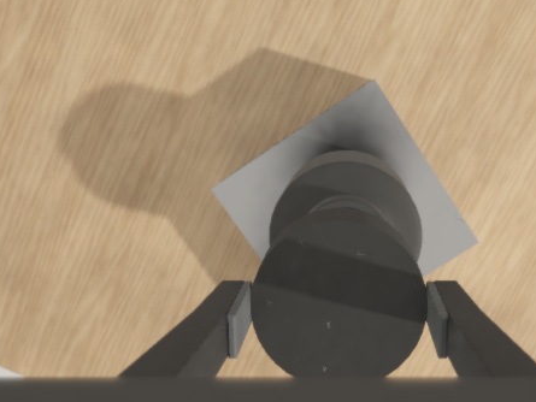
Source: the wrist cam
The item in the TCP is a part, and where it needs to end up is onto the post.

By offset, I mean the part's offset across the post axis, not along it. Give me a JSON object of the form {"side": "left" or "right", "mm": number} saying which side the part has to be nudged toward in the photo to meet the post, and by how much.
{"side": "right", "mm": 1}
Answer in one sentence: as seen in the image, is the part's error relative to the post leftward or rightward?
Its error is leftward.
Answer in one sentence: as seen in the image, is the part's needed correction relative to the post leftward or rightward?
Its needed correction is rightward.
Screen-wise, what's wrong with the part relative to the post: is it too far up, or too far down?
It's too far up on the screen.
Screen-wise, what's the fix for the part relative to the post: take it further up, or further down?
Take it further down on the screen.
